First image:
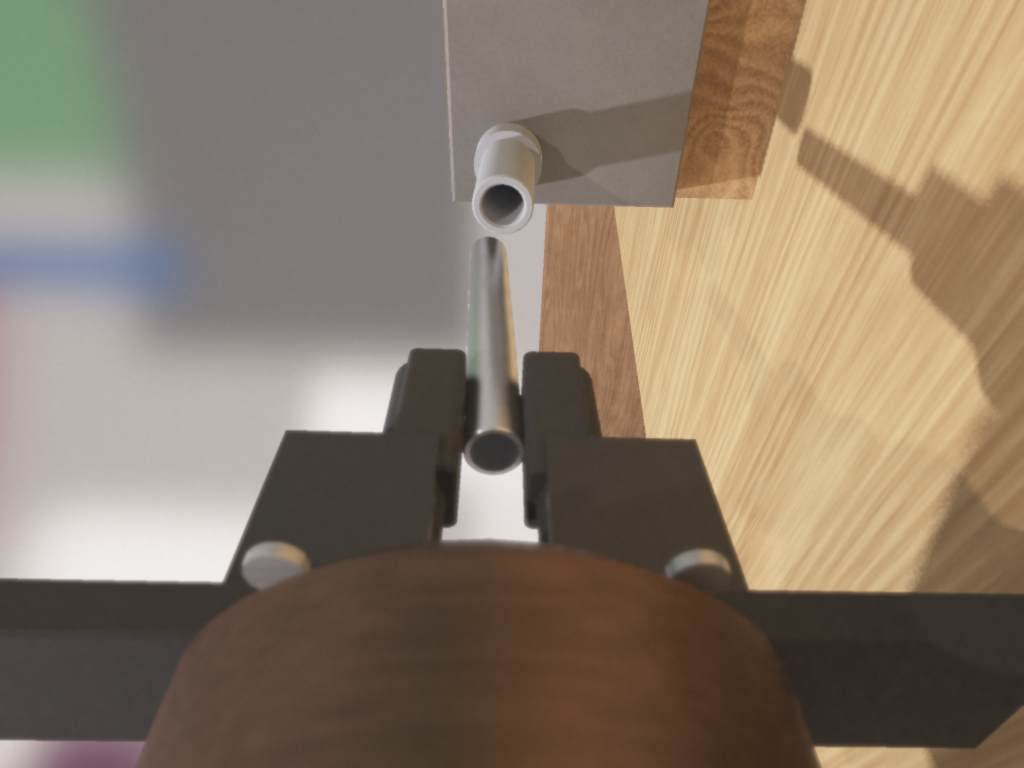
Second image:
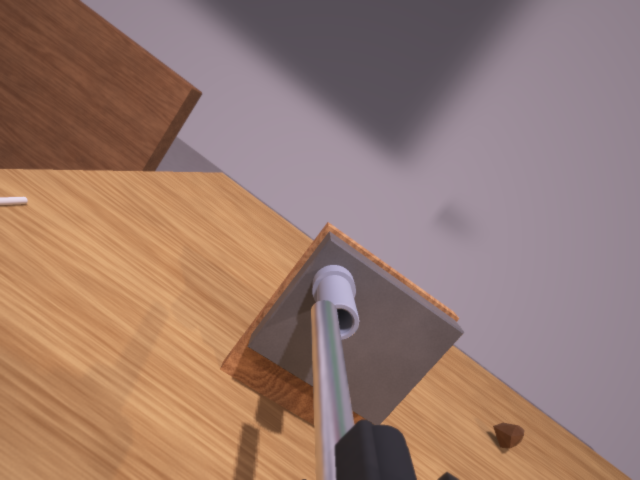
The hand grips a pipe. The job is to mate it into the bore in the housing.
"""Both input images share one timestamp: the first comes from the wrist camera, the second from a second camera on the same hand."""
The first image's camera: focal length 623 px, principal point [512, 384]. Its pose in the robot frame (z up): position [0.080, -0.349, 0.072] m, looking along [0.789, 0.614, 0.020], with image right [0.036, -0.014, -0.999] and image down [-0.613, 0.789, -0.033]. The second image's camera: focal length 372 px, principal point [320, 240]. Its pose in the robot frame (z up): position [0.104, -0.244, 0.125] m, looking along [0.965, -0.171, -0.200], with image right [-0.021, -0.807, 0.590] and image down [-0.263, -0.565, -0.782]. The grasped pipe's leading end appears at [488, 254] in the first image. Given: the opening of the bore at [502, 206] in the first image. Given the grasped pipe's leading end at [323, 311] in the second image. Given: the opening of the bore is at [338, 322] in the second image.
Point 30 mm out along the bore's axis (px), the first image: [496, 262]
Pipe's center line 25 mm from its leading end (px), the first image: [489, 298]
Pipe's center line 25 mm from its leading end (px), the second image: [328, 360]
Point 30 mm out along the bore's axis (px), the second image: [345, 372]
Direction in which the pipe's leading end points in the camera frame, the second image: [-0.04, -0.37, 0.93]
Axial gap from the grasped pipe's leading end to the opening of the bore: 7.4 mm
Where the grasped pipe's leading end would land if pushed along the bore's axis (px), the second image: [323, 302]
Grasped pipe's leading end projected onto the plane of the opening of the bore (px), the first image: [490, 241]

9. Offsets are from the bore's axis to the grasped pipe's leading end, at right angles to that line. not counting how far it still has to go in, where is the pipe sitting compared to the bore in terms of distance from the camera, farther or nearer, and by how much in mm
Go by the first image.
farther, 9.7 mm

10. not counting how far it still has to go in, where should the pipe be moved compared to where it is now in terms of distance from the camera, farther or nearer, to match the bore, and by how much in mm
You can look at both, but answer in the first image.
nearer, 9.7 mm

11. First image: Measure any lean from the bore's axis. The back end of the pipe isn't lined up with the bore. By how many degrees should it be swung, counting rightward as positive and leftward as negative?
-4°

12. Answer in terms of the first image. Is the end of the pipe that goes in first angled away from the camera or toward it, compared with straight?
away

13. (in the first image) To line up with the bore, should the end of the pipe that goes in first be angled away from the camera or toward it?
toward

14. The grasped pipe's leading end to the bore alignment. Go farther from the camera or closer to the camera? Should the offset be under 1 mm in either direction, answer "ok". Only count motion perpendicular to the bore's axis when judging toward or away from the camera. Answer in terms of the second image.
Farther

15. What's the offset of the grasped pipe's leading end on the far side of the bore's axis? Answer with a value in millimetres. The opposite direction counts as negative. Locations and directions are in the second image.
-8.6
